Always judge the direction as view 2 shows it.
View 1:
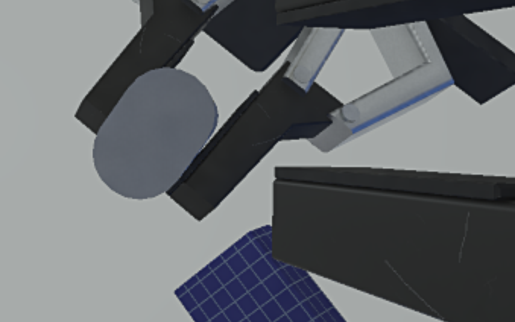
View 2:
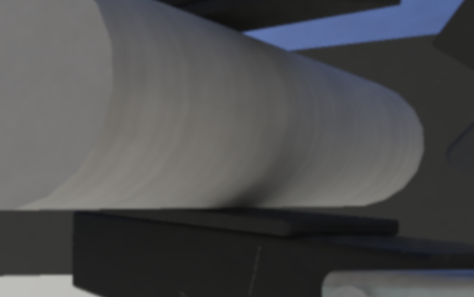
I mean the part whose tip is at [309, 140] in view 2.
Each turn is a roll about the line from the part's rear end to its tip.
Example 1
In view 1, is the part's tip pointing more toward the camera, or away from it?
toward

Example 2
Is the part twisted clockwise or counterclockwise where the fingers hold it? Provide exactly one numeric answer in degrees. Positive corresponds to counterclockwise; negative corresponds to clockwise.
-5
